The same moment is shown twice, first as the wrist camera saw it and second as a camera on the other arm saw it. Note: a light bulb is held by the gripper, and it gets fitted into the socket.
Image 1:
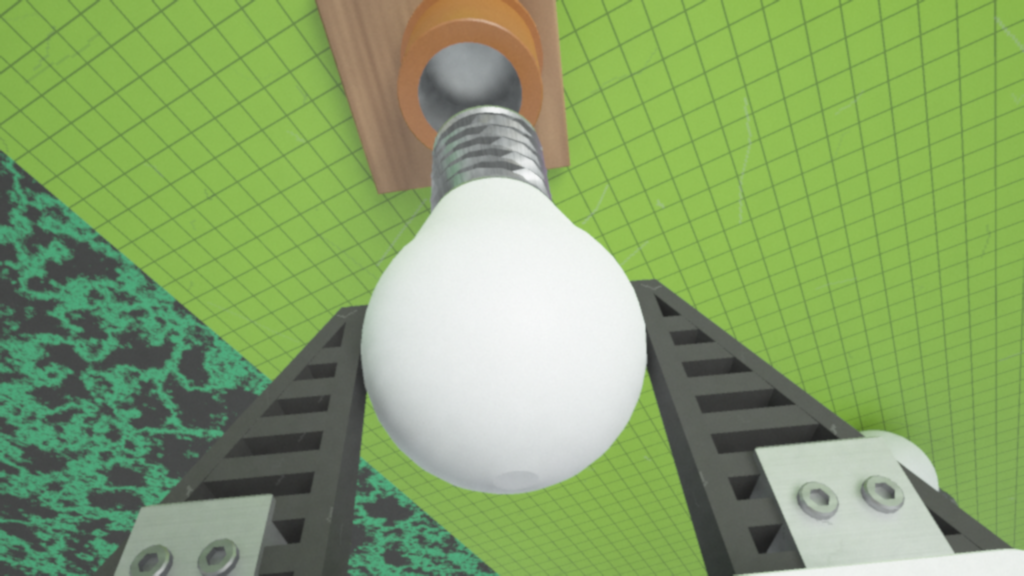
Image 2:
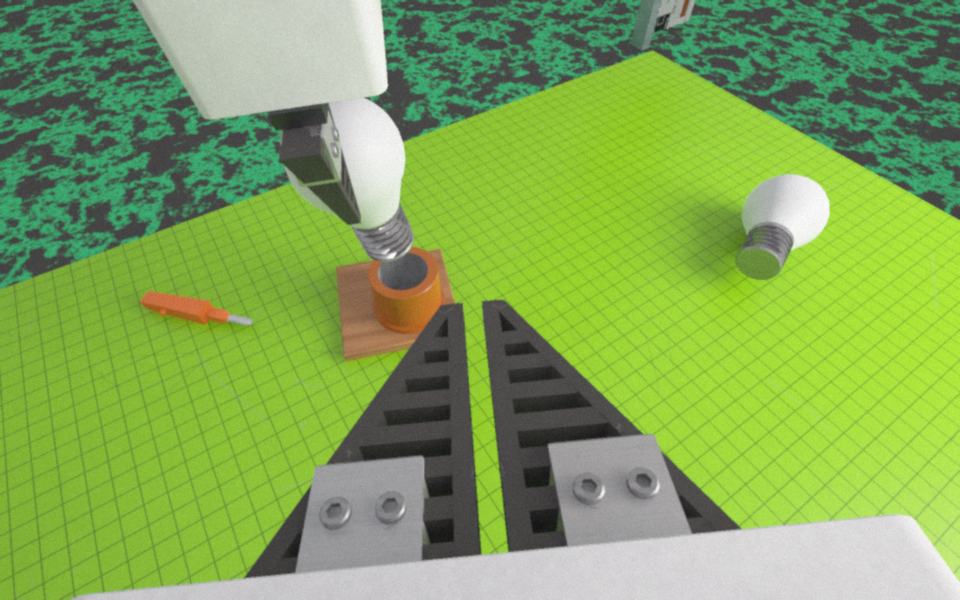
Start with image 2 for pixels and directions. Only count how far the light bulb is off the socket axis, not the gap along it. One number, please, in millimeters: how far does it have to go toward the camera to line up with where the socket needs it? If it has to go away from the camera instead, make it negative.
-4 mm
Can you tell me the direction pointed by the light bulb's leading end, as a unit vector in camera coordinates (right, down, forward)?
[0.18, 0.55, 0.82]
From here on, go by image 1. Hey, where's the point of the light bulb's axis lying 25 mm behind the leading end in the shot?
[493, 224]
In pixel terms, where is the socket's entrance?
[470, 96]
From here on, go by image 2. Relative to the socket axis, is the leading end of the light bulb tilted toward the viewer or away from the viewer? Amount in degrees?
away, 1 degree
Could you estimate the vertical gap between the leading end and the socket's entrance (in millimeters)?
26 mm
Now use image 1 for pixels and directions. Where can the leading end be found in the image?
[486, 150]
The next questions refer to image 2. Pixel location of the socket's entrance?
[403, 270]
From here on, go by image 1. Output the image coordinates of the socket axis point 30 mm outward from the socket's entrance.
[467, 146]
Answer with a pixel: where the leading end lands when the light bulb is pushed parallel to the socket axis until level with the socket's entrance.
[486, 107]
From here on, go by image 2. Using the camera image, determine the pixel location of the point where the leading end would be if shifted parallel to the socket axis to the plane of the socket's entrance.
[397, 277]
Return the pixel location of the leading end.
[390, 243]
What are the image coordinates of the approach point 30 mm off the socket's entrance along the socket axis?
[395, 231]
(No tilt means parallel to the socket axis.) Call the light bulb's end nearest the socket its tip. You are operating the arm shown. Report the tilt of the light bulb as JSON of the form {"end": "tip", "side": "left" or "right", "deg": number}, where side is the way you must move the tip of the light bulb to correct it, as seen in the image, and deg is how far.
{"end": "tip", "side": "left", "deg": 11}
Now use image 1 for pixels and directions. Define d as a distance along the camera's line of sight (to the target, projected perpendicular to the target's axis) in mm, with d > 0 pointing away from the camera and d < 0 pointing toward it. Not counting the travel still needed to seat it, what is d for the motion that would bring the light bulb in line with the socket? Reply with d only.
-3
